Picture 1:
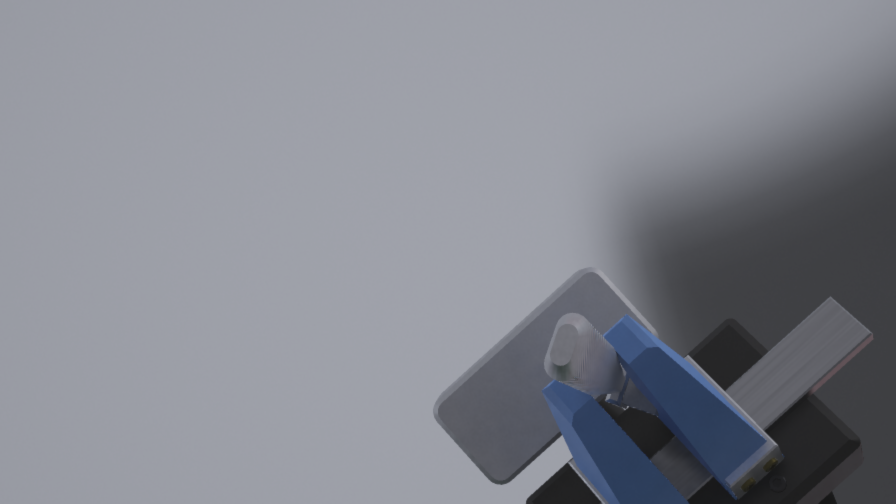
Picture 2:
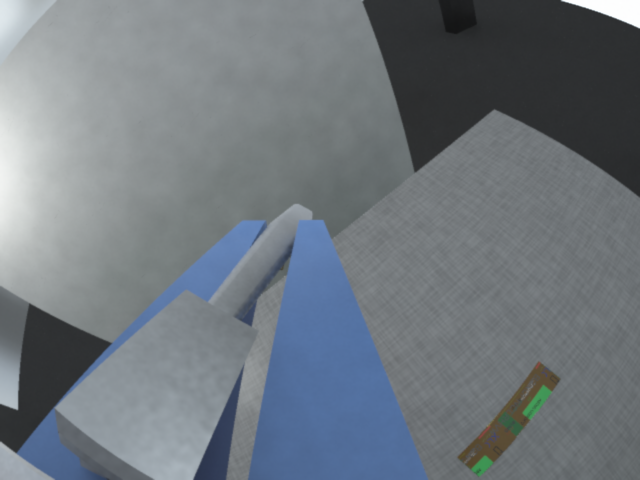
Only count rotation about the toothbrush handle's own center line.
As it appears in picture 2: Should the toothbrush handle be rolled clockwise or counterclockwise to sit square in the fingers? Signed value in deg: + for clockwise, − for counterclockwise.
-29

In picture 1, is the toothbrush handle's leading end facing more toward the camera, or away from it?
Toward
